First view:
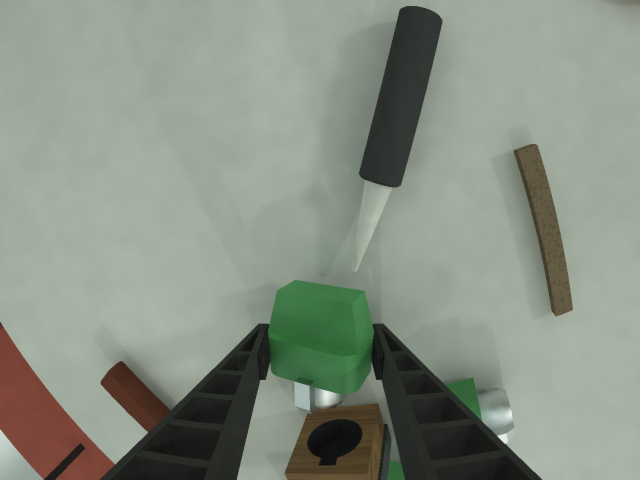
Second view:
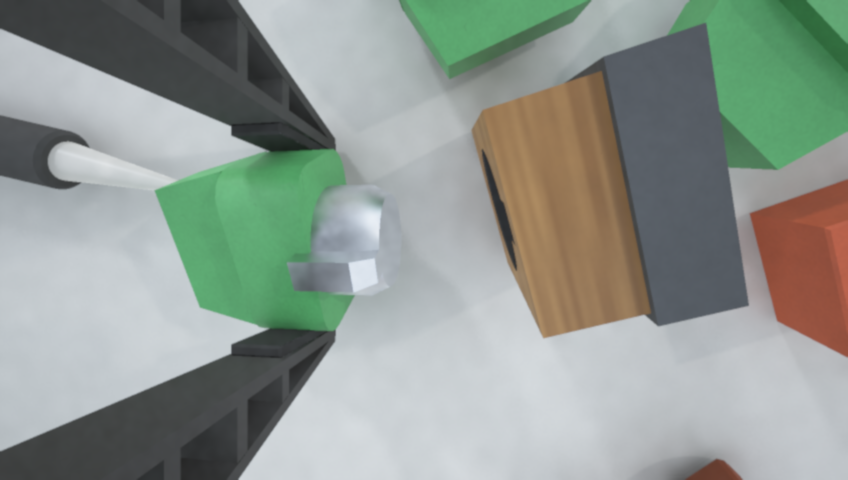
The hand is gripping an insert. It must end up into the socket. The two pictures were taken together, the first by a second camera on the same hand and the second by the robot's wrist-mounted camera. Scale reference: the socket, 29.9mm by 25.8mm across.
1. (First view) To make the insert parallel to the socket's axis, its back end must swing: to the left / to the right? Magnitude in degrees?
left, 15 deg

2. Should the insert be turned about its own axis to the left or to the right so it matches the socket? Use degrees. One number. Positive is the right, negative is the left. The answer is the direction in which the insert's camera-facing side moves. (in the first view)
13

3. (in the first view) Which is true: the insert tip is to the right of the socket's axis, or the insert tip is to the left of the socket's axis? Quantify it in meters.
right, 0.001 m

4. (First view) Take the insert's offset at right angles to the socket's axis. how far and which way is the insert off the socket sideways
1 mm right

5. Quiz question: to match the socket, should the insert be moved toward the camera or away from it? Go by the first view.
Toward it

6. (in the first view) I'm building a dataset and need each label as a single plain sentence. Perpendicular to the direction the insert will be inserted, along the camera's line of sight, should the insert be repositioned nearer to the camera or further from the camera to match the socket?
It should be repositioned nearer to the camera.
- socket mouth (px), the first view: (334, 437)
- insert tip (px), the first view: (320, 394)
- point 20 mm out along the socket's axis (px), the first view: (323, 407)
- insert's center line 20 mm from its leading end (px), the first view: (320, 356)
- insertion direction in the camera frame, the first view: [0.27, 0.94, 0.21]
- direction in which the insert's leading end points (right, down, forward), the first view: [0.00, 0.98, 0.22]
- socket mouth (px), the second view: (498, 210)
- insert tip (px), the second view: (391, 240)
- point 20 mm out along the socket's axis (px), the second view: (409, 235)
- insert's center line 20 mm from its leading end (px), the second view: (309, 240)
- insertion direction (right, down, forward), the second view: [0.95, -0.27, -0.14]
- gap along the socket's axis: 0.025 m
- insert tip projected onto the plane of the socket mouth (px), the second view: (497, 209)
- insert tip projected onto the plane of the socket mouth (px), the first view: (335, 432)
